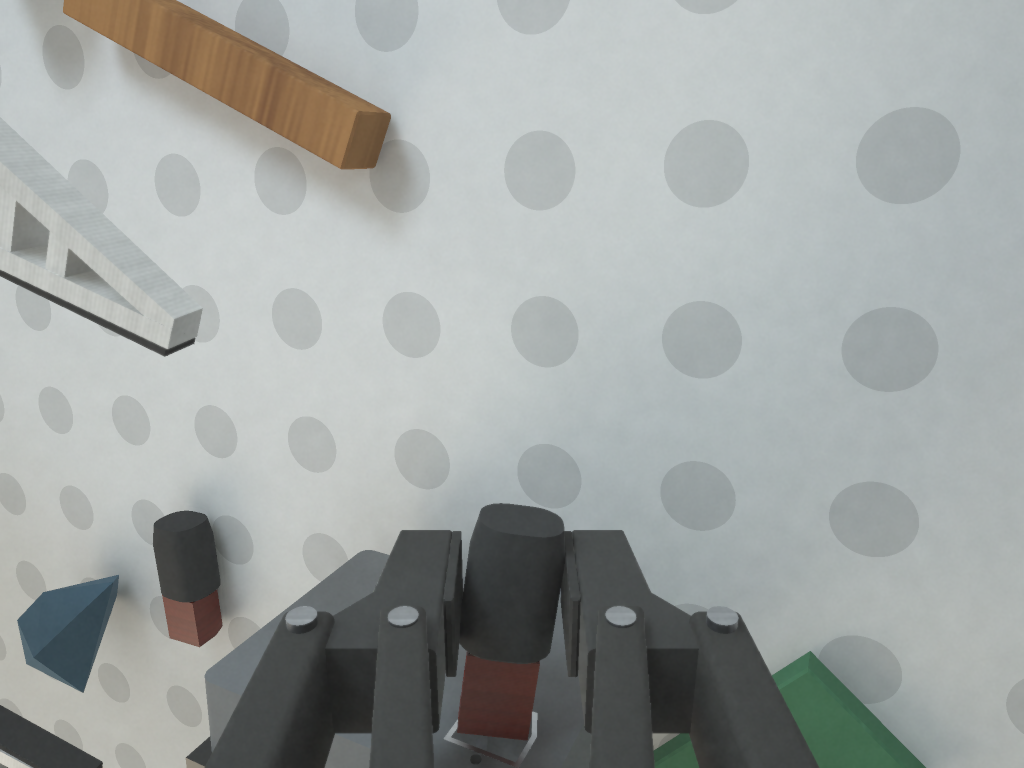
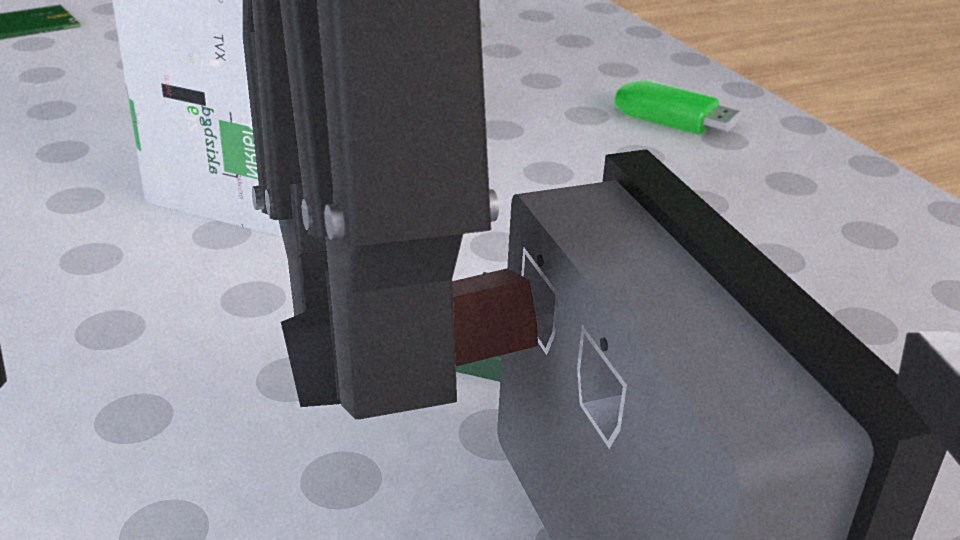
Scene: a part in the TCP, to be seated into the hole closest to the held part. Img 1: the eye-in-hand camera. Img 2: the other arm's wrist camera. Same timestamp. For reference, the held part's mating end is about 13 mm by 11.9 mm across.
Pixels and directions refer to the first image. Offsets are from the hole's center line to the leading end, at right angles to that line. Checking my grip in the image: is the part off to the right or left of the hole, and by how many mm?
Left, 1 mm
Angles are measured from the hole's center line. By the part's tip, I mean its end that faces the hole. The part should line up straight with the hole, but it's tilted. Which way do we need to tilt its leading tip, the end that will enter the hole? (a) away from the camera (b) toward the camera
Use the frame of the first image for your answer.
a
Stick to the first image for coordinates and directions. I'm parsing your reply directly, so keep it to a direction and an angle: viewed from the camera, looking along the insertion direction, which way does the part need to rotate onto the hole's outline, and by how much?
clockwise 24°
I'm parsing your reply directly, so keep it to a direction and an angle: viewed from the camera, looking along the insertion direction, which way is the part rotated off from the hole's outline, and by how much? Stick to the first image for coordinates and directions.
counterclockwise 24°
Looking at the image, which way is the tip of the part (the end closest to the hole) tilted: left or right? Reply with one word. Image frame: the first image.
left
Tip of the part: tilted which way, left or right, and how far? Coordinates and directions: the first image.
5° to the left
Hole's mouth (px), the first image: [497, 727]
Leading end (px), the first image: [492, 716]
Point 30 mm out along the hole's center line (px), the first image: [503, 591]
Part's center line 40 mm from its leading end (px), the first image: [521, 521]
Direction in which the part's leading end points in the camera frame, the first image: [-0.13, 0.96, 0.23]
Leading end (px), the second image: [524, 306]
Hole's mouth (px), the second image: [537, 304]
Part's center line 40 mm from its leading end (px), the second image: [292, 363]
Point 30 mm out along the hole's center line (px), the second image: [368, 334]
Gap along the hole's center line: 3 mm
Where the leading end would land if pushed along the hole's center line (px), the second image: [539, 304]
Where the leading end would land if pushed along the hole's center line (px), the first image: [492, 728]
